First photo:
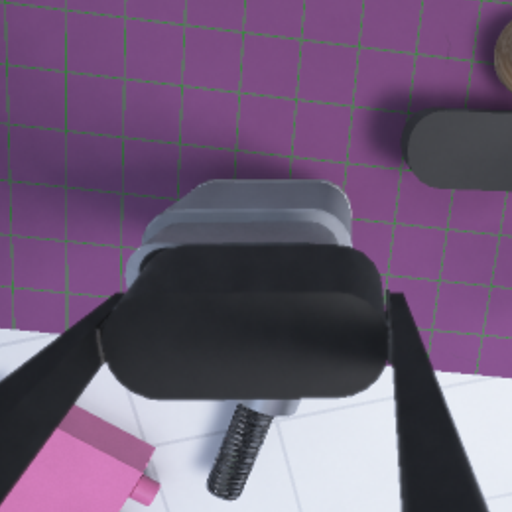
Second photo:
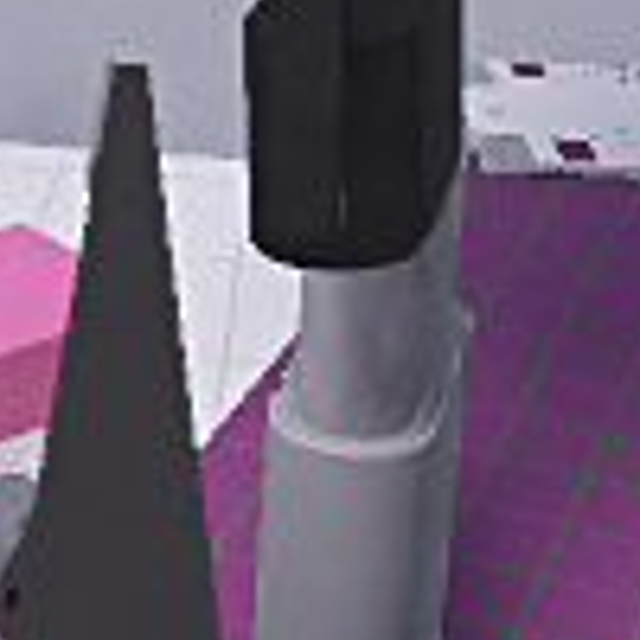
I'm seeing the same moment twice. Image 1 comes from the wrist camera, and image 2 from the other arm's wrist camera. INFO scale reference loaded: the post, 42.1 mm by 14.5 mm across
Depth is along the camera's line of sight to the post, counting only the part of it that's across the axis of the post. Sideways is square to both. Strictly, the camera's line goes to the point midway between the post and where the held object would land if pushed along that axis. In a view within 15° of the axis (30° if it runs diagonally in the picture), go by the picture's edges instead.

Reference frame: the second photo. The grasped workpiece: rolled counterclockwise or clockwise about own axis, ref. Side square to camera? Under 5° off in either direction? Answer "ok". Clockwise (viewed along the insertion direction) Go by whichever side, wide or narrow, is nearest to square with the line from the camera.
clockwise
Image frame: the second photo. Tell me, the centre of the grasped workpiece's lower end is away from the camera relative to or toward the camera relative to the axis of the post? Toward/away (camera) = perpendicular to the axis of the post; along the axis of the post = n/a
toward
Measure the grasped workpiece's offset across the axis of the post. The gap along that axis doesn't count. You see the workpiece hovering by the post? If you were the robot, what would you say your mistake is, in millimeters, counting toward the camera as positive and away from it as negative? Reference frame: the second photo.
+5.6 mm
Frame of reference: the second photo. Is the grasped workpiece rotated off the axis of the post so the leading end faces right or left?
right
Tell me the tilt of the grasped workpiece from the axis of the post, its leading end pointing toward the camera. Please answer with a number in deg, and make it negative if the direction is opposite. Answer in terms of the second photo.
0.9
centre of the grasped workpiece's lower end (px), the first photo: (262, 292)
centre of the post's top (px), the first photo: (232, 278)
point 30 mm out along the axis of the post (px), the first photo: (205, 325)
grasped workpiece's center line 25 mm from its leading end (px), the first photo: (247, 346)
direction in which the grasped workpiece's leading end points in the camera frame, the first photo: [-0.03, -0.39, 0.92]
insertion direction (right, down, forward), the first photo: [-0.03, -0.30, 0.95]
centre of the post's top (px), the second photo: (390, 193)
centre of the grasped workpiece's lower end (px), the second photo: (363, 192)
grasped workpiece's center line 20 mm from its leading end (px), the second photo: (360, 30)
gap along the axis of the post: 2.2 mm
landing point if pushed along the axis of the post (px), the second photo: (362, 209)
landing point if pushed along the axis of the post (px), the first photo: (263, 289)
